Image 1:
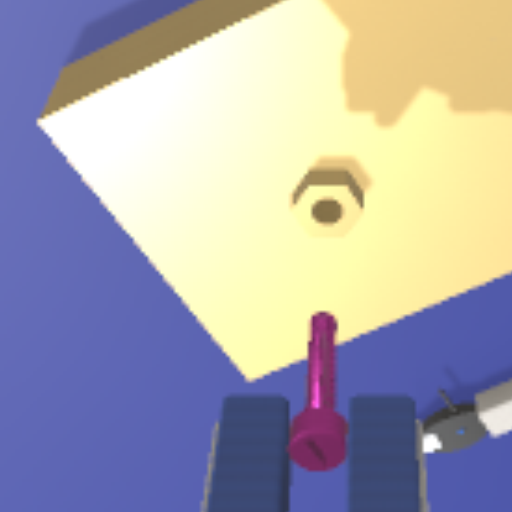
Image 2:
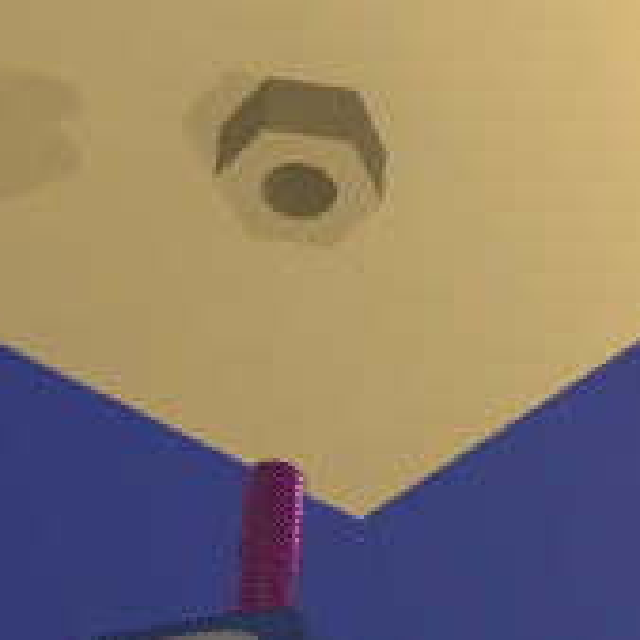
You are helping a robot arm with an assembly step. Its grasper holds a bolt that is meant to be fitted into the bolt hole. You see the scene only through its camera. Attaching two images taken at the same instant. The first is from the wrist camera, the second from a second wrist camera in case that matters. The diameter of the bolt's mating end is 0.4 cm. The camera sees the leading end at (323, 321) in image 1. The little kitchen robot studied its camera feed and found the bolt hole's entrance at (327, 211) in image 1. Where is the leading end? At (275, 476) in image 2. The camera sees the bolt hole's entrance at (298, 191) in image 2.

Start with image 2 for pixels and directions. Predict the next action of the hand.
It's lined up and straight, so push it straight in.
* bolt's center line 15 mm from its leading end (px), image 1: (320, 408)
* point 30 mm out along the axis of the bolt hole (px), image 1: (322, 355)
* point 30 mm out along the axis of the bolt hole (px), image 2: (266, 561)
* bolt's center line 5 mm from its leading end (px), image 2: (269, 542)
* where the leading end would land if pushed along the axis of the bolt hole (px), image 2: (300, 191)
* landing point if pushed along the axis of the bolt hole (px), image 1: (327, 212)

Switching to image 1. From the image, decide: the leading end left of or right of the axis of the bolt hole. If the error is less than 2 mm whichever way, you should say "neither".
neither
